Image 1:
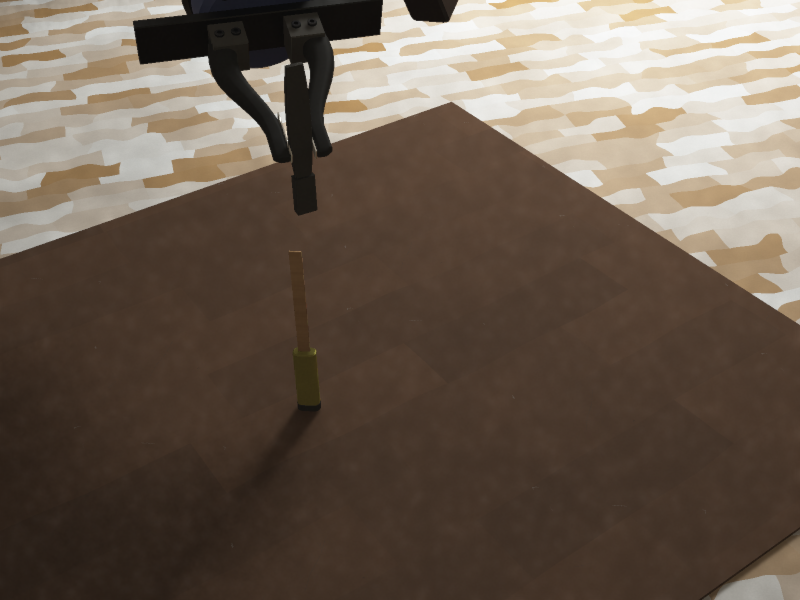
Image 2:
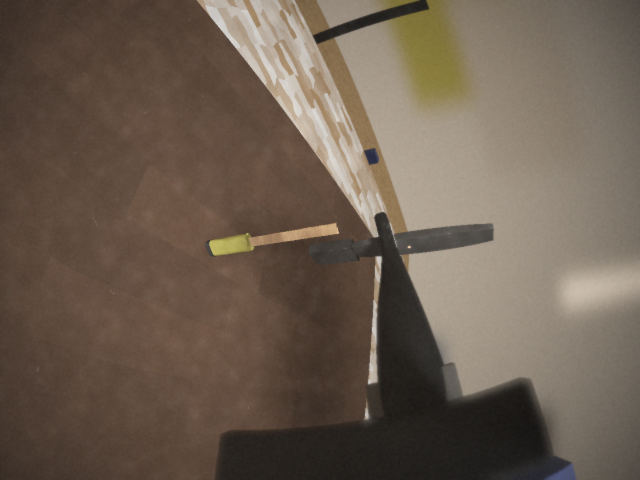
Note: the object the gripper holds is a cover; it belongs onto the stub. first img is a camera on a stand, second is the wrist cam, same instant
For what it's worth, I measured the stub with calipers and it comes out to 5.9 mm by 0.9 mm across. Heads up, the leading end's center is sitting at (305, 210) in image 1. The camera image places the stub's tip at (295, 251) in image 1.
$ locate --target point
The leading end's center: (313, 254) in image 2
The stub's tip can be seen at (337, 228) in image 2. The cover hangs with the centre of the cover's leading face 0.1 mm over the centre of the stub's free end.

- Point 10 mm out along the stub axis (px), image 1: (293, 233)
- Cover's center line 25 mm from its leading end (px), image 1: (302, 165)
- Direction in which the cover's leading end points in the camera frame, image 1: [0.01, 0.78, 0.63]
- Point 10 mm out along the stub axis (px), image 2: (354, 225)
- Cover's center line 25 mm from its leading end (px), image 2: (368, 248)
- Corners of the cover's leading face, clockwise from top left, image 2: (309, 243), (319, 255), (318, 265), (307, 253)
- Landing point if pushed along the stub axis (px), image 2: (313, 254)
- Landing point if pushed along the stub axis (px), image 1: (305, 211)
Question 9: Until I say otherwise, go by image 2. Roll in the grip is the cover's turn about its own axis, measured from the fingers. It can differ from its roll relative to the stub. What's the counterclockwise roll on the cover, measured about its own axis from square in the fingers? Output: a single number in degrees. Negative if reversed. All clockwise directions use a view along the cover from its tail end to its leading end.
11
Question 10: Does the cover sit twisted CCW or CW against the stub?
It sits twisted 32° CCW.
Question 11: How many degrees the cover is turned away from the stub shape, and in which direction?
32° counterclockwise
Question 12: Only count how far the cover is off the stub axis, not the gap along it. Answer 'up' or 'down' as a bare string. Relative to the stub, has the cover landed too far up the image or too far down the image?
down
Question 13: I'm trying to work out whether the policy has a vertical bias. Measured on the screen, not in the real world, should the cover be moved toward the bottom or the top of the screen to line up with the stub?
Top
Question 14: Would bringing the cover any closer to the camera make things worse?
Yes
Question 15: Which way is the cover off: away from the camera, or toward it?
toward
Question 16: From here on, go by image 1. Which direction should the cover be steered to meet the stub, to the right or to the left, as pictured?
It should be steered to the left.
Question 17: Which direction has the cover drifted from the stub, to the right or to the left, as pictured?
It has drifted to the right.
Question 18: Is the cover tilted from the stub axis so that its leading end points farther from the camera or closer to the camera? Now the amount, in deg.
0 degrees
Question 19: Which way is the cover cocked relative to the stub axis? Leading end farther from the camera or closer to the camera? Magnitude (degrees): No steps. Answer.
0 degrees
